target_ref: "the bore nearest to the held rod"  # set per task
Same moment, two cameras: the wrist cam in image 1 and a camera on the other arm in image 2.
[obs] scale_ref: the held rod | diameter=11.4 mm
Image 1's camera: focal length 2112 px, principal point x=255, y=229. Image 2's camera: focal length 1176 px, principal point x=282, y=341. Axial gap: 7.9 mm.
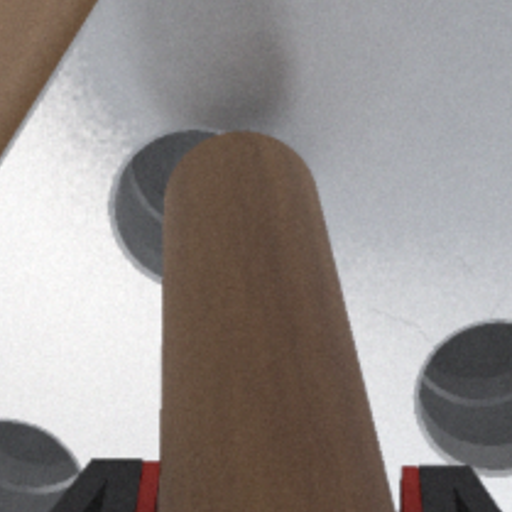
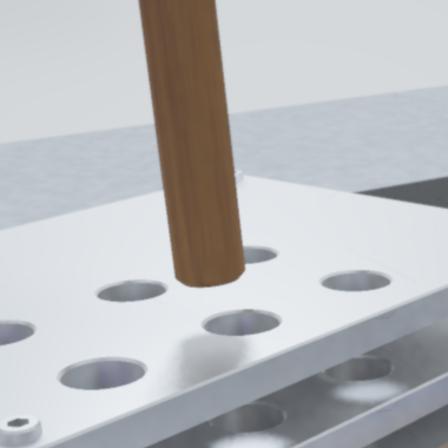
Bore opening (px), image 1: x=193, y=209
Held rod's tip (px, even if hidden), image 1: x=241, y=202
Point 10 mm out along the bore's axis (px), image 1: x=186, y=244
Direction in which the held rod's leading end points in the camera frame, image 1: [-0.04, -0.28, 0.96]
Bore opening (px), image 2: x=241, y=322
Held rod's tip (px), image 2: x=211, y=279
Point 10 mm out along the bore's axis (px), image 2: x=238, y=263
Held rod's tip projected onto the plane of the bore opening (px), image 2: x=214, y=326
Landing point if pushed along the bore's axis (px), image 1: x=244, y=177

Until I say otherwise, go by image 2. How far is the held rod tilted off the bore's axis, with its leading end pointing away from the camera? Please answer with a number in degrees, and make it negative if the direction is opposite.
-2

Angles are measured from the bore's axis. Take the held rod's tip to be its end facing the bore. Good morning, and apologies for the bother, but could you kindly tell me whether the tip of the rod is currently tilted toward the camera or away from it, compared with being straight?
Toward

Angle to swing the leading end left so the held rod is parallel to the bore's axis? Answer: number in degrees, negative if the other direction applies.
3

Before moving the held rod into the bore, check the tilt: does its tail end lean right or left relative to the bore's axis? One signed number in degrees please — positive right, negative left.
-3

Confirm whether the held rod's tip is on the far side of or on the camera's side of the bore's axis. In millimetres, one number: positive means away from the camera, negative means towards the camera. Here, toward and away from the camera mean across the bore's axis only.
-1.5

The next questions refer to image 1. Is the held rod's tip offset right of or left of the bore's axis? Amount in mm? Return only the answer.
3.9 mm right

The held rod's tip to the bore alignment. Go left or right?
Left
